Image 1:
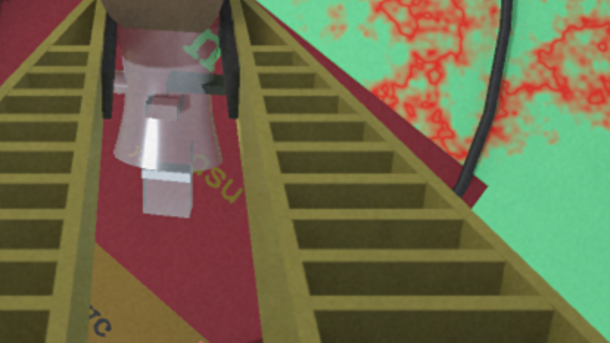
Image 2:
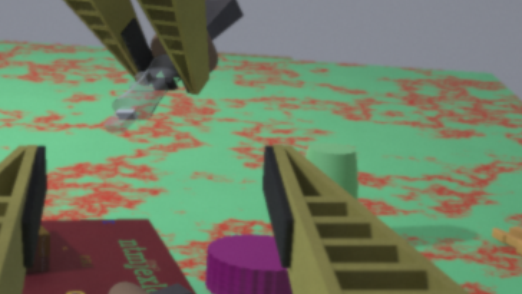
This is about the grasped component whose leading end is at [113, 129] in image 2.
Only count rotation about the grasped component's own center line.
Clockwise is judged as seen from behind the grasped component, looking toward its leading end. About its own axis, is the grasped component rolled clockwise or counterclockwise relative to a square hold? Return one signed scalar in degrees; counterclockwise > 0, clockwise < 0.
-11
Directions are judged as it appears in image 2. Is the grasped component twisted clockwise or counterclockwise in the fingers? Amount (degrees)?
Counterclockwise, 11°
